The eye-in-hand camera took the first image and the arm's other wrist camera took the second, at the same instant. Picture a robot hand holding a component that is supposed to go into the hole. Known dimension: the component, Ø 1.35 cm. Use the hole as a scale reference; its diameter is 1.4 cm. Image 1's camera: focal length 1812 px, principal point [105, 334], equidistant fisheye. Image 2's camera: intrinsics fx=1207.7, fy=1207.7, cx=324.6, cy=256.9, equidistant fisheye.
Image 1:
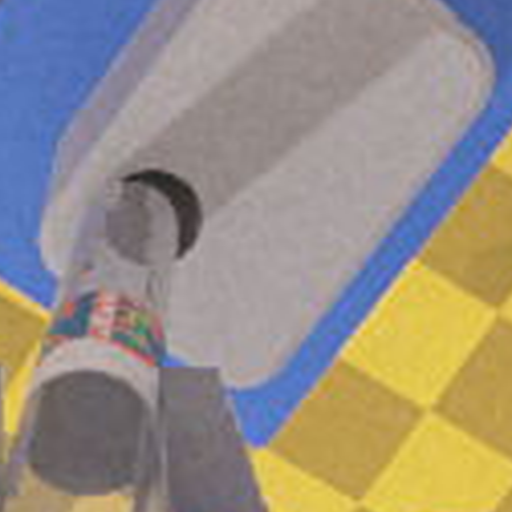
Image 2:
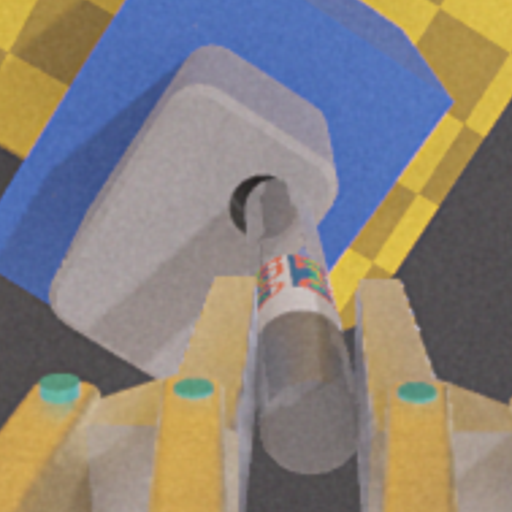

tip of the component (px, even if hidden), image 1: [128, 226]
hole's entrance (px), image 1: [151, 218]
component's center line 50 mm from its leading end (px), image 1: [103, 351]
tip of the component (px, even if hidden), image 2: [278, 208]
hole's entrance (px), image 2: [262, 207]
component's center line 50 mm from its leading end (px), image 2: [291, 295]
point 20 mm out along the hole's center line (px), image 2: [261, 237]
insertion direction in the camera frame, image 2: [-0.04, -0.33, 0.94]
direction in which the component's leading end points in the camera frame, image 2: [-0.08, -0.32, 0.94]
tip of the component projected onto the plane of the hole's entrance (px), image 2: [278, 204]
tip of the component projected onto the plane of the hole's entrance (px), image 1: [128, 221]
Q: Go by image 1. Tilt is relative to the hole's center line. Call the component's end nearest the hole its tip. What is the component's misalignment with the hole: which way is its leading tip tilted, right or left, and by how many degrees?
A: Right, 2.4 degrees
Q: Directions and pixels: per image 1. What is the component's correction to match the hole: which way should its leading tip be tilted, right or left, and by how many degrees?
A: Left, 2.4 degrees
